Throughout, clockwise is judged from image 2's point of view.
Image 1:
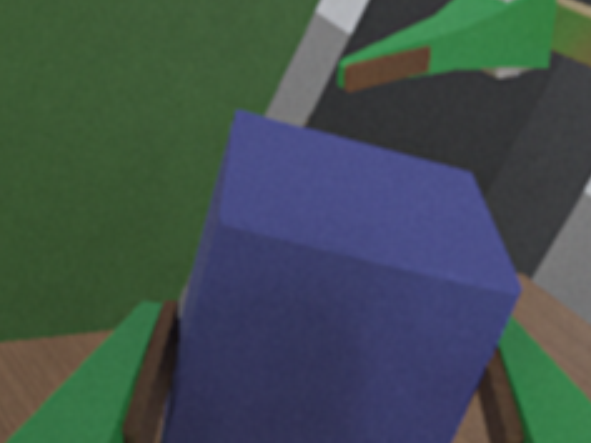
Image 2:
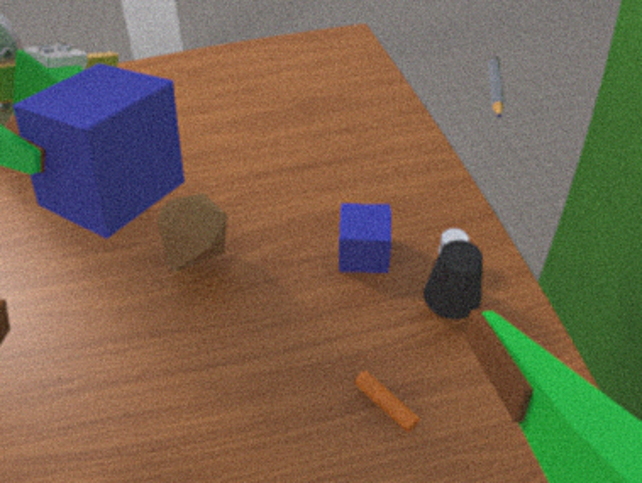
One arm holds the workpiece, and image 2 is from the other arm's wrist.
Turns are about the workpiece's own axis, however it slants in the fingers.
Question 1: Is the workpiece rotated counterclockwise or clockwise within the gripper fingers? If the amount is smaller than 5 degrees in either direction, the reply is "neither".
counterclockwise
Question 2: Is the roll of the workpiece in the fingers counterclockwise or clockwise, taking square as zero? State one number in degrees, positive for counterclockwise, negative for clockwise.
+15
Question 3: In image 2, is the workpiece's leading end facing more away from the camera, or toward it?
toward
